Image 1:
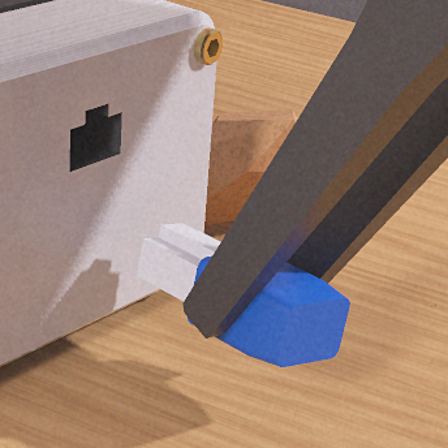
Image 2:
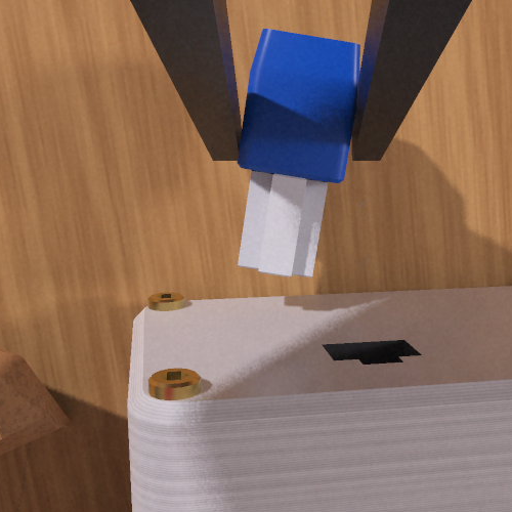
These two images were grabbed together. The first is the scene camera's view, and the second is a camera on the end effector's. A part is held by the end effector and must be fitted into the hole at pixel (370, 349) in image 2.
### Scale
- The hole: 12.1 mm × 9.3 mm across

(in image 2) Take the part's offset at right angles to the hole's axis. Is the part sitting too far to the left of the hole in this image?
Yes
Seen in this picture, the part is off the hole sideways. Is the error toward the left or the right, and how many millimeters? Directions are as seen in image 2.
Toward the left, 14.0 mm
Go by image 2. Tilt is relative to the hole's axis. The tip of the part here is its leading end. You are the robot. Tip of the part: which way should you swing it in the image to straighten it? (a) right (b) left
a
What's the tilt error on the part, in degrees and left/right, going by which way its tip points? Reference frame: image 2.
9° left
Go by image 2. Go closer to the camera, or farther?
Closer.
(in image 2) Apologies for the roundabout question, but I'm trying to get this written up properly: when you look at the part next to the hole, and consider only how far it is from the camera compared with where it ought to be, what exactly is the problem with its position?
It's too far from the camera
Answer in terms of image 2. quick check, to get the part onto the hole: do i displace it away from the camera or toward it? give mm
toward the camera, 17.5 mm
